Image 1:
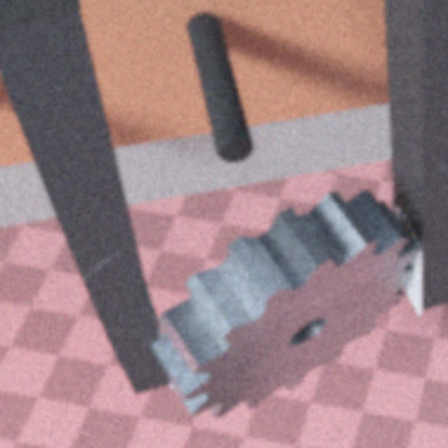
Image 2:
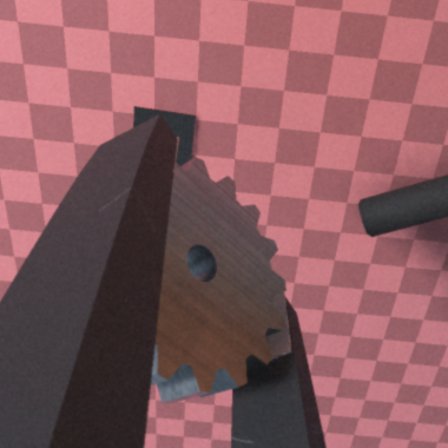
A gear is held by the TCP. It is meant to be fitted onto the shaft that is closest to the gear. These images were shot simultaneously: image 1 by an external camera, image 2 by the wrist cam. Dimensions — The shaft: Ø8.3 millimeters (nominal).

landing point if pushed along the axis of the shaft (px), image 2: (363, 218)
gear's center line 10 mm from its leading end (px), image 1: (300, 320)
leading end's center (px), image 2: (202, 263)
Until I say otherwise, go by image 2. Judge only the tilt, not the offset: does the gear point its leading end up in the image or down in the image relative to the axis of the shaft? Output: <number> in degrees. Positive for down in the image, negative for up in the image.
-7
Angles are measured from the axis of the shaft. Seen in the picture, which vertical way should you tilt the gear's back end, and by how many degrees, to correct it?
Up, 7°
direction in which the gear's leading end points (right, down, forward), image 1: [-0.58, -0.77, 0.28]
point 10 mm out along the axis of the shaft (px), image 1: (243, 182)
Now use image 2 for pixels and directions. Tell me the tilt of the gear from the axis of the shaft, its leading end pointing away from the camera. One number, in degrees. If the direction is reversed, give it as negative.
-25
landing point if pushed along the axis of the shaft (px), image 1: (240, 155)
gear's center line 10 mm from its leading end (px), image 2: (175, 276)
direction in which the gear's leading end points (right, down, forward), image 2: [0.70, -0.41, -0.58]
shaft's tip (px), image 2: (362, 219)
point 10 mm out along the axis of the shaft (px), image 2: (317, 231)
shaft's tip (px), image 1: (235, 151)
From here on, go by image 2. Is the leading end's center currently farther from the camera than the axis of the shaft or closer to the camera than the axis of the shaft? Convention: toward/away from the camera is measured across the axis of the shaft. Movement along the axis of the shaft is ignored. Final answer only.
farther
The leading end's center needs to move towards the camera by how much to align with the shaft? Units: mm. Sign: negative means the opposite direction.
1.6
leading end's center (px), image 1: (273, 282)
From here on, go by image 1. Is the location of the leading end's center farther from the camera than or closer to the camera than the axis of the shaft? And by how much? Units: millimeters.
1.4 mm farther
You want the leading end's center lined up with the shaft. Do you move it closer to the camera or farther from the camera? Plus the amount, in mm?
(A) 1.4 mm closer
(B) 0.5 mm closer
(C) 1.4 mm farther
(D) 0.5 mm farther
A
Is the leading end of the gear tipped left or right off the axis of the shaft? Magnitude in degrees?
19 degrees left
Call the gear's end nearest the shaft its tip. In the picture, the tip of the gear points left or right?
left
